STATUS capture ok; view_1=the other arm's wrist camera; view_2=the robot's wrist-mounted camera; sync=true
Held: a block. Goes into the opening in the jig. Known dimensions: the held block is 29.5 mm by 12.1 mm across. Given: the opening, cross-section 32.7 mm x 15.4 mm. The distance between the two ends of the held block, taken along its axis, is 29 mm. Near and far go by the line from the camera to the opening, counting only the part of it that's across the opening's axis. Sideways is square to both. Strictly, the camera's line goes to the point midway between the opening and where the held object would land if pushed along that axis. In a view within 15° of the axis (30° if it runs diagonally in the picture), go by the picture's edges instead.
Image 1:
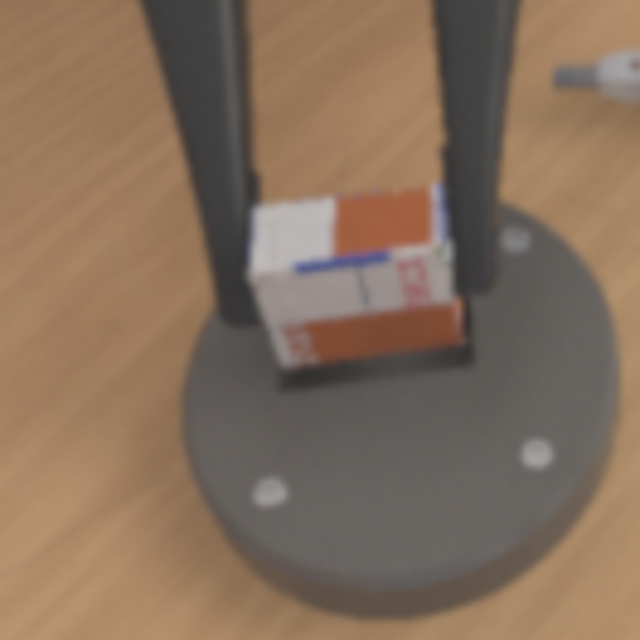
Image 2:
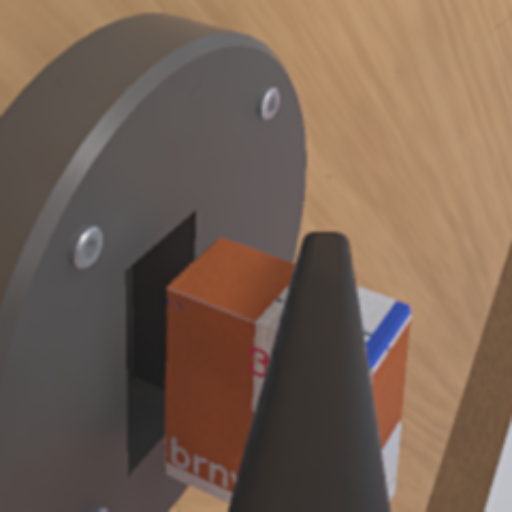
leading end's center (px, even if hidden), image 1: (373, 324)
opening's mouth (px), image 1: (377, 338)
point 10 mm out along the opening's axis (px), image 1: (368, 307)
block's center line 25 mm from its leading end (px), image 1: (350, 239)
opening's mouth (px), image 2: (162, 342)
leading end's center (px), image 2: (190, 353)
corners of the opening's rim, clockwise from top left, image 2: (125, 270), (196, 209), (193, 402), (127, 477)
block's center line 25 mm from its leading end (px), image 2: (358, 423)
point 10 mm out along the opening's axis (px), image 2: (224, 368)
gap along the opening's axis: 5 mm
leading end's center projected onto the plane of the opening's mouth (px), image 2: (162, 342)
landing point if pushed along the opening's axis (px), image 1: (377, 338)
